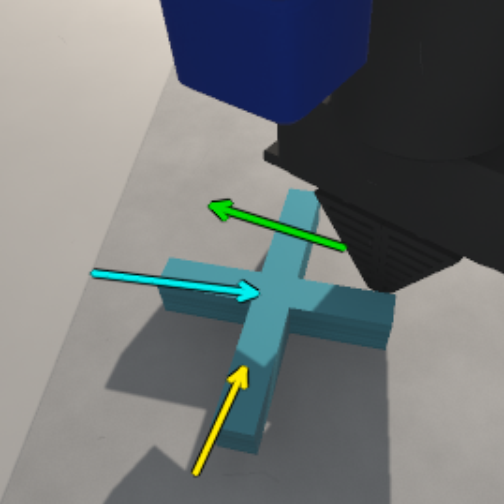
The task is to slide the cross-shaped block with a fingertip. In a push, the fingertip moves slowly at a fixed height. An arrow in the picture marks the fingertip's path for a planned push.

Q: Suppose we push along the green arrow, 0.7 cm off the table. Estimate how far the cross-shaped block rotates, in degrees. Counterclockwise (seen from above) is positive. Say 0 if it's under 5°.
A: 42
